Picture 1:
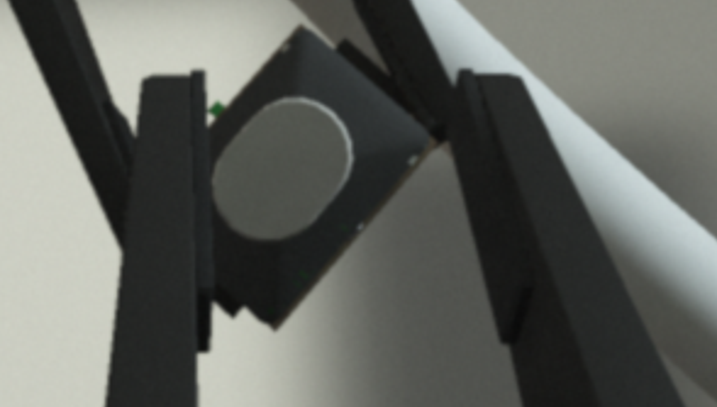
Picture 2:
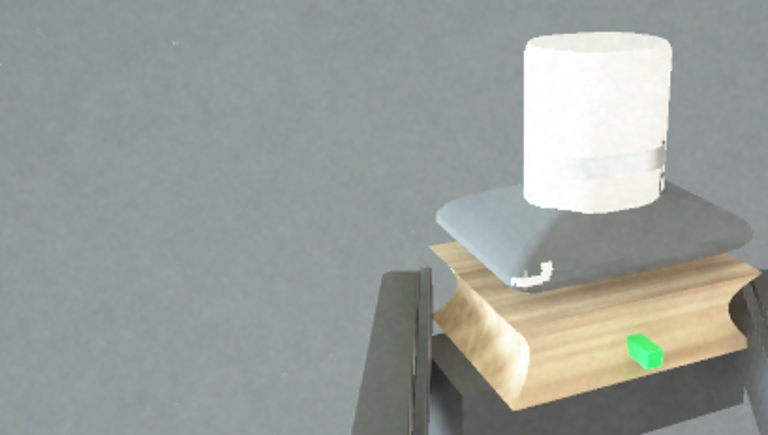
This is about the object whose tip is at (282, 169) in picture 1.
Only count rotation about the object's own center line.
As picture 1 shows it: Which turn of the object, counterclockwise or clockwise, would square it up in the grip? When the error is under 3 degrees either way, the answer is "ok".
clockwise

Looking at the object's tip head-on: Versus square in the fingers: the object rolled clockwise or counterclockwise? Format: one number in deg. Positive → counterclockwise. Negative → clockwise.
22

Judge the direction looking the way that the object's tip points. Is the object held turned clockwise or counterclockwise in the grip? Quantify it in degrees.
clockwise, 22 degrees

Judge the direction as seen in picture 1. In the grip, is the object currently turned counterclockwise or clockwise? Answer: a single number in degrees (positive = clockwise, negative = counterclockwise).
-22
